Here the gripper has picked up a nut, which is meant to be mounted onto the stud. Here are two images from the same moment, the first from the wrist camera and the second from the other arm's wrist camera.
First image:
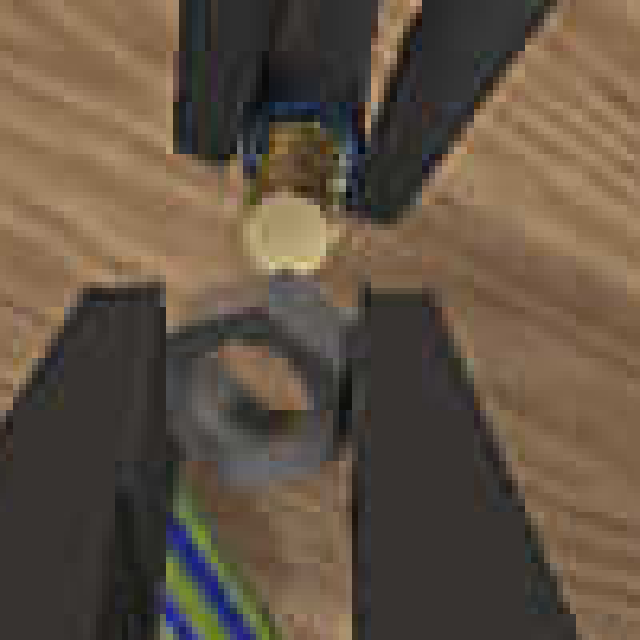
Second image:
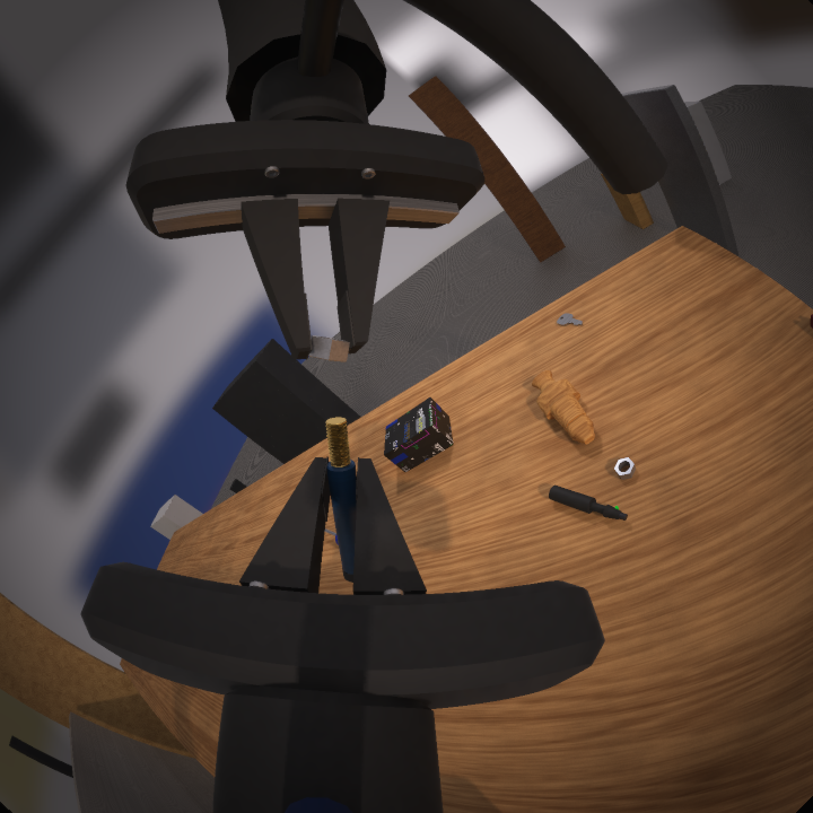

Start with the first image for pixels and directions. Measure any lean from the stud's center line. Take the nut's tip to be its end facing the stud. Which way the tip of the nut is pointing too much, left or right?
It points too much to the right.

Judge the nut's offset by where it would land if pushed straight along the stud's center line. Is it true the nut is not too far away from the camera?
Yes

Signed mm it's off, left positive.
-1 mm

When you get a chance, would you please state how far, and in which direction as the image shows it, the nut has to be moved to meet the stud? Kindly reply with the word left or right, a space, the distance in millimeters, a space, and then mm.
left 1 mm

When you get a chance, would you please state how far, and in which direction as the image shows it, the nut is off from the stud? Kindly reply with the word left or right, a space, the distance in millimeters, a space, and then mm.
right 1 mm
